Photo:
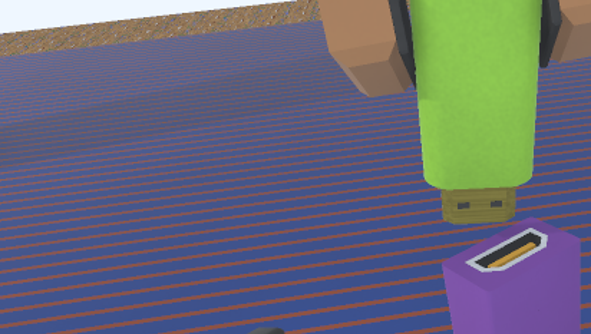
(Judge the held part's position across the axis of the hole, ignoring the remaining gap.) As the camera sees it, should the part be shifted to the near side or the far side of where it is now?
the near side
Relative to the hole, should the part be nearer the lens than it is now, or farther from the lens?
Nearer
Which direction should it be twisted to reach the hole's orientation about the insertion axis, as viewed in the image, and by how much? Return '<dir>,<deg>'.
counterclockwise,35.1
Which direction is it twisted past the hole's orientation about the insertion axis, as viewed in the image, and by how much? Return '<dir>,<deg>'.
clockwise,35.1
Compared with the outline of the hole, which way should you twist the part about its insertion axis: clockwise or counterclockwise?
Twist it counterclockwise.
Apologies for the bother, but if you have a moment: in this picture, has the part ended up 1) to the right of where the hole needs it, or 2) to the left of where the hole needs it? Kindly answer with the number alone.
2
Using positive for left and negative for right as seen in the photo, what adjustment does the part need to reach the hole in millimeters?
-6 mm
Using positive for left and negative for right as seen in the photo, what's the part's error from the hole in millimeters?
+6 mm
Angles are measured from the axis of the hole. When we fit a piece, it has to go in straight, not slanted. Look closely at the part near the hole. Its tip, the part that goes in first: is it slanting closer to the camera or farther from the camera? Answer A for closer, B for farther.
B
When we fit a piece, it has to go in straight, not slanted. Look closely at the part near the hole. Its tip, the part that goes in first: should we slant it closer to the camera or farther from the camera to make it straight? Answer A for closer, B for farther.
A
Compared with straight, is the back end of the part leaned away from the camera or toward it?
Toward the camera
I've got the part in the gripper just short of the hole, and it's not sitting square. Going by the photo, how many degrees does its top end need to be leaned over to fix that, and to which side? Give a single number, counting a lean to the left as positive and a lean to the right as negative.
5.1°
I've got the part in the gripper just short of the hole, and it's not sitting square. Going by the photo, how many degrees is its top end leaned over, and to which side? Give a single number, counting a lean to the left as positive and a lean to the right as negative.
-5.1°
